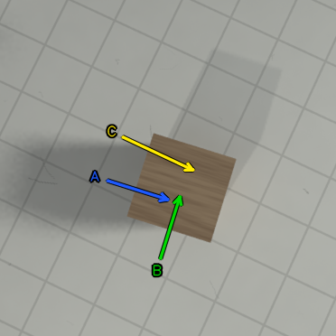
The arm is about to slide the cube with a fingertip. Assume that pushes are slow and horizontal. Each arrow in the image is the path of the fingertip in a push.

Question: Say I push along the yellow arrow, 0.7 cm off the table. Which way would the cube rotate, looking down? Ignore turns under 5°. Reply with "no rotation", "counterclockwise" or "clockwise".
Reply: clockwise
